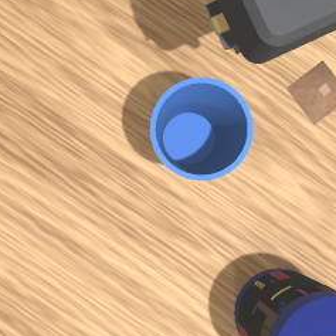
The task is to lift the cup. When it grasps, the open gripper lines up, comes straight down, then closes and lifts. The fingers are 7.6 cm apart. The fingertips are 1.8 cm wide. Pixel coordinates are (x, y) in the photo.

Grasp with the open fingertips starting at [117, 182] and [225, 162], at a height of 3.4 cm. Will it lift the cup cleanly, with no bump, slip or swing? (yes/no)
no
